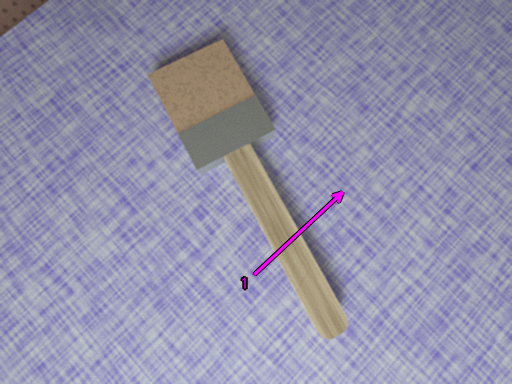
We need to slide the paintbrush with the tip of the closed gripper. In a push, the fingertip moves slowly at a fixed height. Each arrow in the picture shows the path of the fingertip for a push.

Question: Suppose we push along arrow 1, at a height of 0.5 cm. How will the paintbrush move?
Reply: It slides, and turns counterclockwise by about 35° (seen from above).

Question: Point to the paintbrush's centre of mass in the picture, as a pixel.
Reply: [238, 154]
